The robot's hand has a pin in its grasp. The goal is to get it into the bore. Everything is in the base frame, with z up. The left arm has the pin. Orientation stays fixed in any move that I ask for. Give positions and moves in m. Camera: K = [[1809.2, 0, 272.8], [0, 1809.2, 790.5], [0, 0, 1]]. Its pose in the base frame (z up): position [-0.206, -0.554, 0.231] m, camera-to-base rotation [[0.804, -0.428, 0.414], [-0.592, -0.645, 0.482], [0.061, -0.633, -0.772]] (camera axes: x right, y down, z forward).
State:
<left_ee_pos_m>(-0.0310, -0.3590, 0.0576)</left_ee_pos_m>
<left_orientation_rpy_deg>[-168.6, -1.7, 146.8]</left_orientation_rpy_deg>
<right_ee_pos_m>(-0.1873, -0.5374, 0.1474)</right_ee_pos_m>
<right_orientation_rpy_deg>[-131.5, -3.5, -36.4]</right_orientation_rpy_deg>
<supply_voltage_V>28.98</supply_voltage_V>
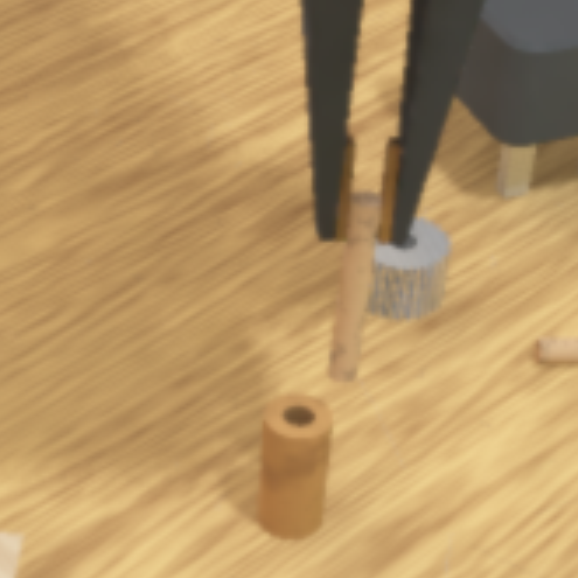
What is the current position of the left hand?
(-0.0310, -0.3590, 0.0576)

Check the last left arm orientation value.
[-168.6, -1.7, 146.8]

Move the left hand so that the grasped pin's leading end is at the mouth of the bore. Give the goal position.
(-0.0389, -0.3575, 0.0506)
